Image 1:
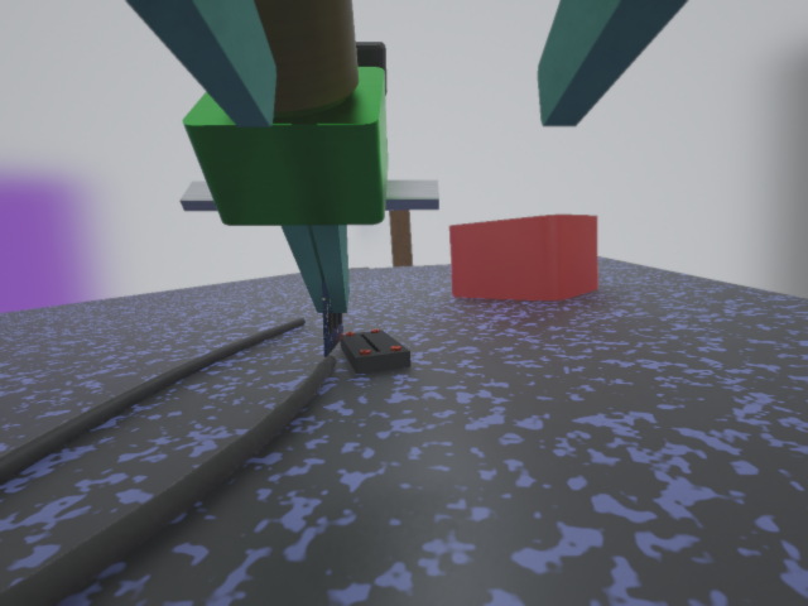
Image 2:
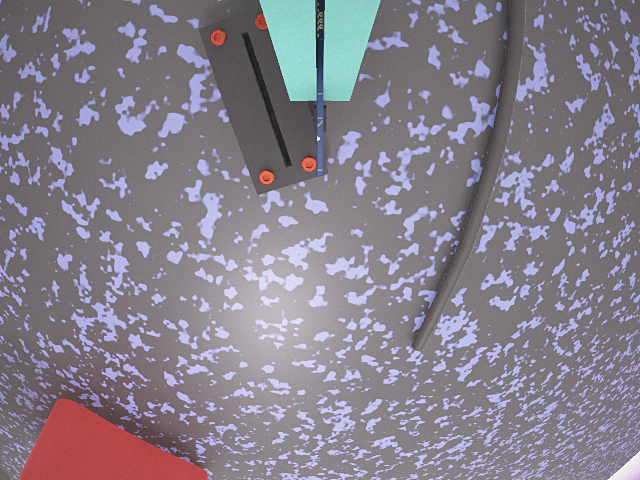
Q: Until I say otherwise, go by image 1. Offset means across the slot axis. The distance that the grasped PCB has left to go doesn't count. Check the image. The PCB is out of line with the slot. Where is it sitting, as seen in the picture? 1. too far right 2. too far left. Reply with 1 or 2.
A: 2
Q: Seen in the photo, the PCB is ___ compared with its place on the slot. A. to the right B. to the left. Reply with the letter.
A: B
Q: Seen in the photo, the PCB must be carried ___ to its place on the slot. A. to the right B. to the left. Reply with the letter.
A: A
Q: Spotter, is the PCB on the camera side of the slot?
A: Yes
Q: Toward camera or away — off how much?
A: 5 mm toward the camera.
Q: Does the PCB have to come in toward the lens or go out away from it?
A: out
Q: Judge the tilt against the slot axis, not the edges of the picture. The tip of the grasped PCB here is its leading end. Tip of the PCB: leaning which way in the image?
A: Left
